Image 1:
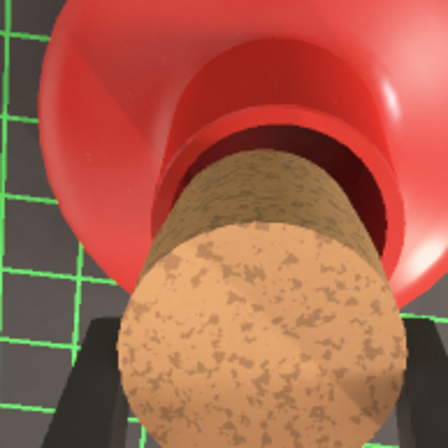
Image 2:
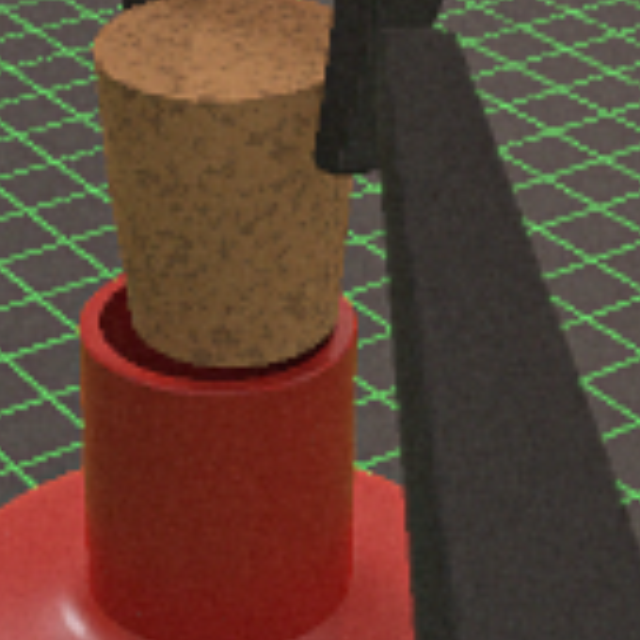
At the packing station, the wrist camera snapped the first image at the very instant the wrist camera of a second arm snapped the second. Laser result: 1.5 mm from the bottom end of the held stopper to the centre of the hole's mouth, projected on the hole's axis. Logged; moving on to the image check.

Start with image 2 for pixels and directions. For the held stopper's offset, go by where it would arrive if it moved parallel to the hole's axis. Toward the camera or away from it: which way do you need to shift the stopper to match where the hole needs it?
Away
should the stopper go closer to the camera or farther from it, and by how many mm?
farther from the camera, 0.8 mm
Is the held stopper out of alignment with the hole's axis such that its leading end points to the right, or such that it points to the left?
Right
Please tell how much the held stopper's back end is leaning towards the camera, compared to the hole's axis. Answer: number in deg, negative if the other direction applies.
1
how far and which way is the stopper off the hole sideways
2.1 mm right
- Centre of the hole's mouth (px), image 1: [278, 230]
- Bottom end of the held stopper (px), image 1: [263, 241]
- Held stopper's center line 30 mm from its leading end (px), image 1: [262, 334]
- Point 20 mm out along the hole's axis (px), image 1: [279, 291]
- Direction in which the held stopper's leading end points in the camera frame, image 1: [0.00, -0.42, 0.91]
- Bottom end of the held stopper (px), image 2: [235, 311]
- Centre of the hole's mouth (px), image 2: [217, 319]
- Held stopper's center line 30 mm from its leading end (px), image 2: [227, 92]
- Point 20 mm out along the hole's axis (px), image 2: [217, 174]
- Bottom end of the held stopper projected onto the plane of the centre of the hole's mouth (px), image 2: [235, 322]
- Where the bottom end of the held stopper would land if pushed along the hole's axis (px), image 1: [263, 237]
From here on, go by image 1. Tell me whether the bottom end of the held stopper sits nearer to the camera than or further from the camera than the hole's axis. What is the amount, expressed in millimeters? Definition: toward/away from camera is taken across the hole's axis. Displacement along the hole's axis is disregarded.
Further, 1.1 mm
